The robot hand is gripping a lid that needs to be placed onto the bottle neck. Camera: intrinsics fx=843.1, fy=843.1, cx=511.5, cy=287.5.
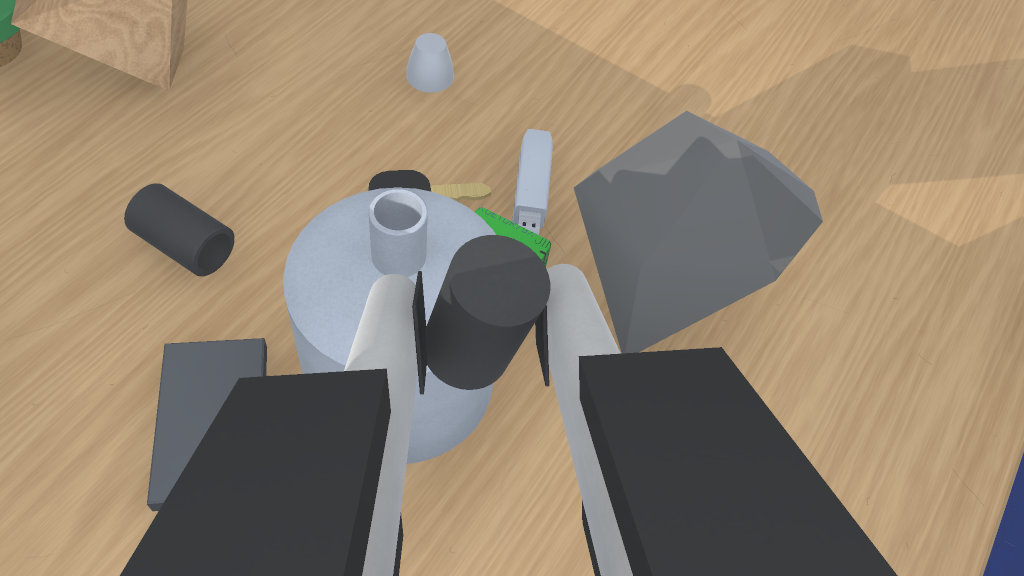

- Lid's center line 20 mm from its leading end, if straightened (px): x=471, y=300
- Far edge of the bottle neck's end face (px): x=399, y=188
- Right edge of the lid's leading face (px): x=509, y=352
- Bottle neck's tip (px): x=398, y=211
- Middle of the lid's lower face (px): x=466, y=348
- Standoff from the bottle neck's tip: 3.4 mm
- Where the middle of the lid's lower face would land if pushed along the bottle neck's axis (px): x=465, y=356
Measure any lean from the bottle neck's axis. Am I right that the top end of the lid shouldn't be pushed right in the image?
Yes
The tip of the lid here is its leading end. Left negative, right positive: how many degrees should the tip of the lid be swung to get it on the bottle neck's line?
9°
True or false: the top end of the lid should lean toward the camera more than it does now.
False
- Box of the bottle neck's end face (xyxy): [368, 188, 427, 234]
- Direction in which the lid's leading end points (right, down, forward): [-0.25, 0.47, 0.84]
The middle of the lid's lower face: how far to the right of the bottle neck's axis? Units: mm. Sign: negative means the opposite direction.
16.9
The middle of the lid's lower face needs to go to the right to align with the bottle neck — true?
No
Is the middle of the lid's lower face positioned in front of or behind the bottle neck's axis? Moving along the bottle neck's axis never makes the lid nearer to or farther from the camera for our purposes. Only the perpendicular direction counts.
In front
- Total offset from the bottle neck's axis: 43.3 mm
